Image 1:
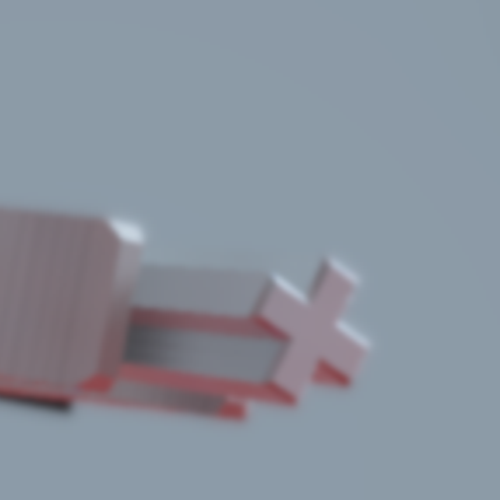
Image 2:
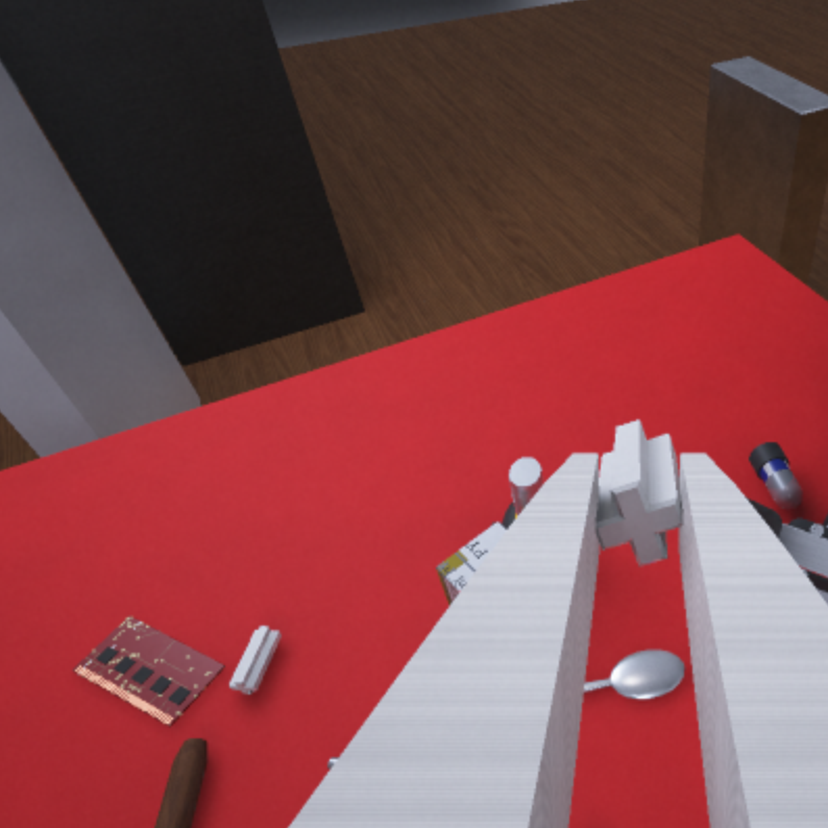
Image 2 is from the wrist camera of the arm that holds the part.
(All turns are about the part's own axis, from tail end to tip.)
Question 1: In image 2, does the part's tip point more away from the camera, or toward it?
Away
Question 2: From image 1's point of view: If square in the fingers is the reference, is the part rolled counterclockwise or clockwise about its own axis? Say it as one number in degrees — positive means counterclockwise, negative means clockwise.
-19
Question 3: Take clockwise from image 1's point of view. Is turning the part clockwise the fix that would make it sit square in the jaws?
No
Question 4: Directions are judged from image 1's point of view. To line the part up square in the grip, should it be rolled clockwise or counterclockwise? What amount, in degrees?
Counterclockwise, 19 degrees
